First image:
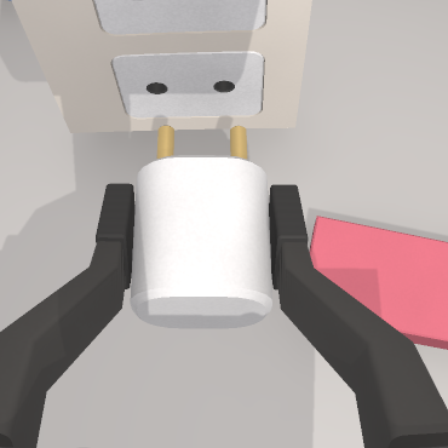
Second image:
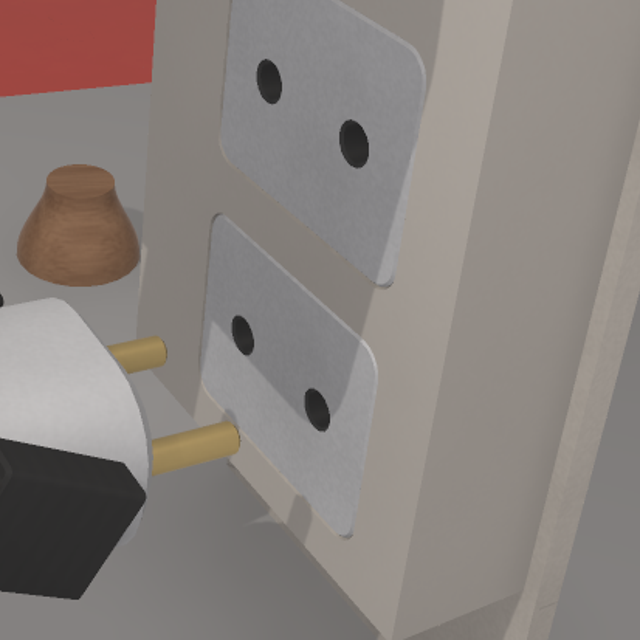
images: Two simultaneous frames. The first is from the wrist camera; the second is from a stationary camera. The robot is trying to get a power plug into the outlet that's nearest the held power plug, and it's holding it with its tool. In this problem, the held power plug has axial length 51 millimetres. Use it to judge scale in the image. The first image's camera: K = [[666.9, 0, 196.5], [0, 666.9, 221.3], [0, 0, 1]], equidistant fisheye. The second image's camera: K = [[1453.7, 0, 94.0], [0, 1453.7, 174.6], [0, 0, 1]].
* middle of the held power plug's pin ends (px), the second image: (196, 391)
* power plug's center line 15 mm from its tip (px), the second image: (97, 415)
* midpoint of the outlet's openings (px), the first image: (190, 87)
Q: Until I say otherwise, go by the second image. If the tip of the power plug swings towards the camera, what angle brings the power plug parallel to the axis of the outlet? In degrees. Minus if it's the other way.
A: 3
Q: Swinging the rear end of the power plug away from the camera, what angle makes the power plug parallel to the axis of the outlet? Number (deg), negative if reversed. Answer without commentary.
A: 3
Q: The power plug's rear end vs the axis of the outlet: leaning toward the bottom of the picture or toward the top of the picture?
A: up
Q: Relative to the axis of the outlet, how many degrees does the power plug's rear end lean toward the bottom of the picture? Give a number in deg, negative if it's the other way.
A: -3
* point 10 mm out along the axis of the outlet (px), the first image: (189, 117)
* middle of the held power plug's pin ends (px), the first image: (202, 128)
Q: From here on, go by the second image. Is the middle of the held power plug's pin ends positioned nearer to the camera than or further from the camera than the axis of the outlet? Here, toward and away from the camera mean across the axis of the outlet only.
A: nearer
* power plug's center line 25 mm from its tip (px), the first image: (201, 213)
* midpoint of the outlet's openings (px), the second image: (278, 371)
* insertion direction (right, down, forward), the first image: [0.01, -0.93, 0.38]
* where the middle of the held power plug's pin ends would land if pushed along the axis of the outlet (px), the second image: (295, 361)
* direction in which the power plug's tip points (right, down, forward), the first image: [0.01, -0.90, 0.44]
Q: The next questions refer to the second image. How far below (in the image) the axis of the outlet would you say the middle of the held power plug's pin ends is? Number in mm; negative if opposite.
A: -0.6
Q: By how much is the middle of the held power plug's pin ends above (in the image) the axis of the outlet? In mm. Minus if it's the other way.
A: 0.6
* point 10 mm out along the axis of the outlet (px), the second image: (218, 389)
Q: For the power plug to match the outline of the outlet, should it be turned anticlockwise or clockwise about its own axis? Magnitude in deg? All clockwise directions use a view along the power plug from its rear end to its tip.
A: 3 deg anticlockwise
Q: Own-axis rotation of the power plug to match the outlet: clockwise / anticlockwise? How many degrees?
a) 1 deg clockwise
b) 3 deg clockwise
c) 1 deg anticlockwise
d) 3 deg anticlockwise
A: d
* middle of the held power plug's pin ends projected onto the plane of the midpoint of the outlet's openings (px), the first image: (202, 78)
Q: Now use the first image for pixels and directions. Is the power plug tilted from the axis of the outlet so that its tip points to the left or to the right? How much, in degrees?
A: 0 deg
